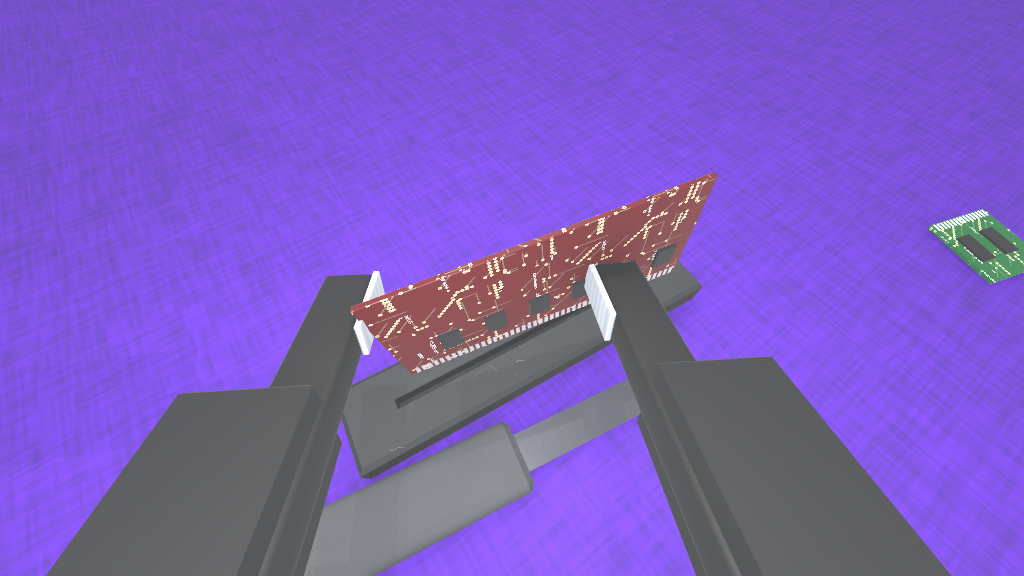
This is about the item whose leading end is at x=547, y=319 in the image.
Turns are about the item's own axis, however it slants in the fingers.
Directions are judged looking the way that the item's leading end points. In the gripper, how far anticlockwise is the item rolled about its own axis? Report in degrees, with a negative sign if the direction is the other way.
17
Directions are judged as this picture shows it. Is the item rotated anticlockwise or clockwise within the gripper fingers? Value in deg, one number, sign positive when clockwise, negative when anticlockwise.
-17
